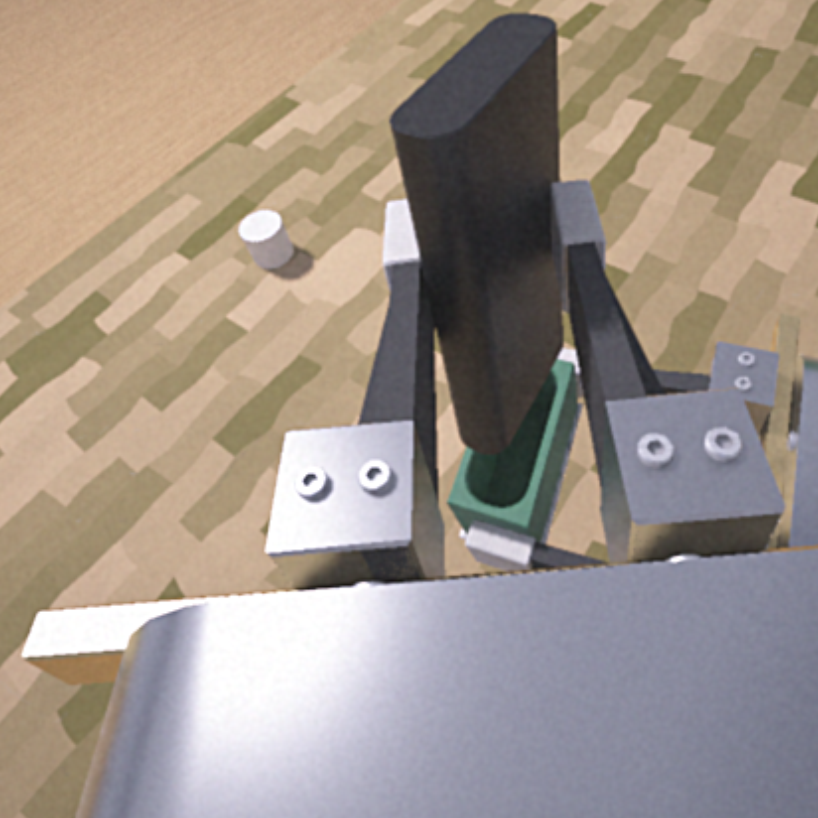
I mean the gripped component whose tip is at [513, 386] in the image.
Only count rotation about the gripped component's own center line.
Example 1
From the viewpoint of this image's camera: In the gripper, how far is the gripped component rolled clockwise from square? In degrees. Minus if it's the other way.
32
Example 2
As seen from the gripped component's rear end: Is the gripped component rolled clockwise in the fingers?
Yes
